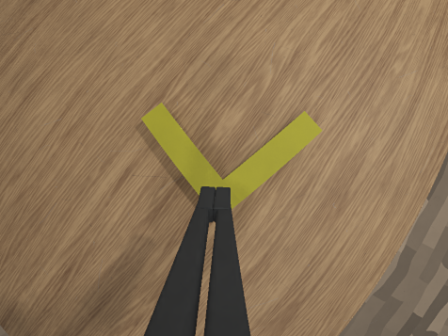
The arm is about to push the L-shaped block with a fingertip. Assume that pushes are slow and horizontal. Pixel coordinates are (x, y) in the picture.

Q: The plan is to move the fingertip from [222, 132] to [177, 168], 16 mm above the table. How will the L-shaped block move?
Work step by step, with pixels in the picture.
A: In the picture, it goes mostly left.
The center of mass is at [227, 159].
The push's line passes above the center of mass.
Pushing left, above the center of mass, turns it counterclockwise.
Answer: It slides, and turns counterclockwise by about 15° (seen from above).
